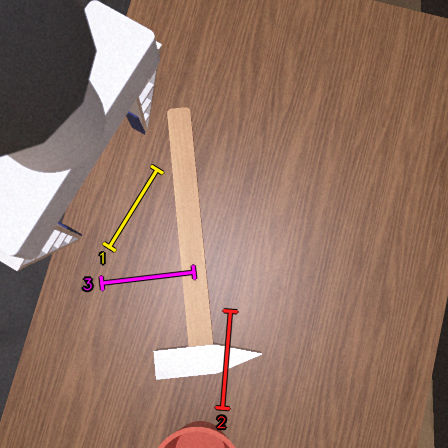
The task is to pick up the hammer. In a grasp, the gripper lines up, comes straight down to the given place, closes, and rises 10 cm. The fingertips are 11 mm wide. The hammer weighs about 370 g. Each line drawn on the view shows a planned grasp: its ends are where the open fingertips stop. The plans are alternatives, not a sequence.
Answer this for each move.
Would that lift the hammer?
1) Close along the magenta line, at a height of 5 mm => No.
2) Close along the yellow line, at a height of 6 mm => No.
